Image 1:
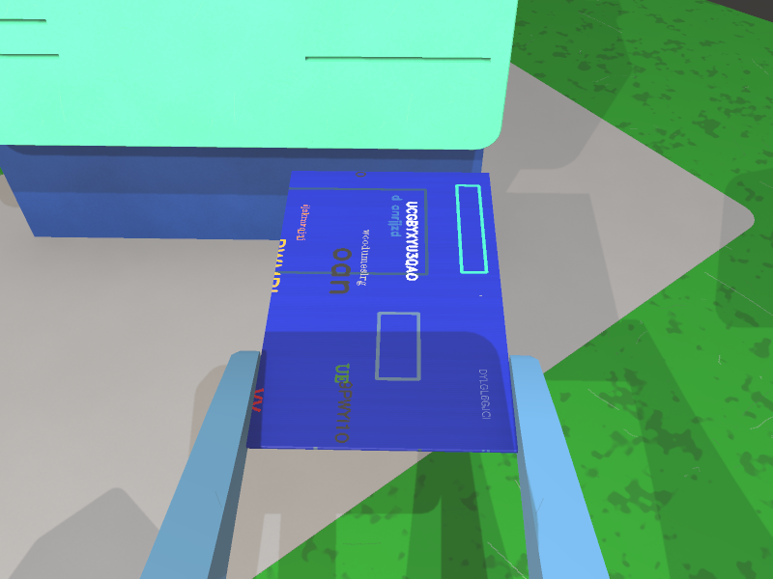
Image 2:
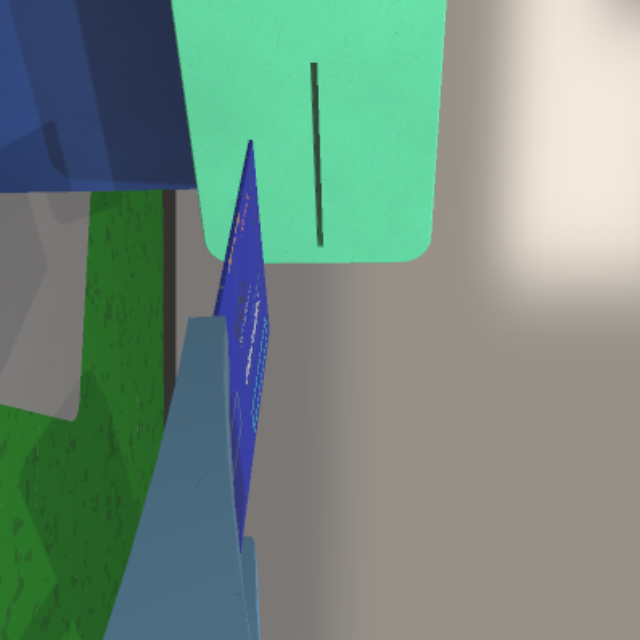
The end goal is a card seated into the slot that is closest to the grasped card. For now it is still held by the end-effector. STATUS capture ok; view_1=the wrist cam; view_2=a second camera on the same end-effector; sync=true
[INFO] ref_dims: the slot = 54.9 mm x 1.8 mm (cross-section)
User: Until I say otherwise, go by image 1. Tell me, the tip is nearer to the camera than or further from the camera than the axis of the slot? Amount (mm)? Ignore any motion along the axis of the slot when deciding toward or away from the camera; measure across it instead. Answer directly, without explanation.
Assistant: Further, 11 mm

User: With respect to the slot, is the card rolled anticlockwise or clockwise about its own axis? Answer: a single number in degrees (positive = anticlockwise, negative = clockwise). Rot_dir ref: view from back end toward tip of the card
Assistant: 0
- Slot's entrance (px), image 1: [397, 59]
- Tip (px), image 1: [390, 172]
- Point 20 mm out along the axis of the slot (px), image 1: [396, 98]
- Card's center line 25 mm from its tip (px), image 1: [388, 236]
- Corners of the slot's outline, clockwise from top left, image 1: [307, 56], [488, 57], [488, 62], [307, 61]
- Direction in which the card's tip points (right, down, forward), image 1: [0.02, -0.74, 0.67]
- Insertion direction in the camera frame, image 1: [0.03, -0.74, 0.67]
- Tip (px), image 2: [260, 243]
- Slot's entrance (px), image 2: [317, 161]
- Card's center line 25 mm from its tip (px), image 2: [249, 311]
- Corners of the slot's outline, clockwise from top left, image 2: [310, 65], [317, 64], [323, 245], [317, 245]
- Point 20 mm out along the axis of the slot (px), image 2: [313, 203]
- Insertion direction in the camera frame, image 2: [0.12, -0.68, 0.72]
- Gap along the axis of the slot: 38 mm
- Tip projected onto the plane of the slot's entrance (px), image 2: [273, 158]
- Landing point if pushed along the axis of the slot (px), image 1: [392, 92]
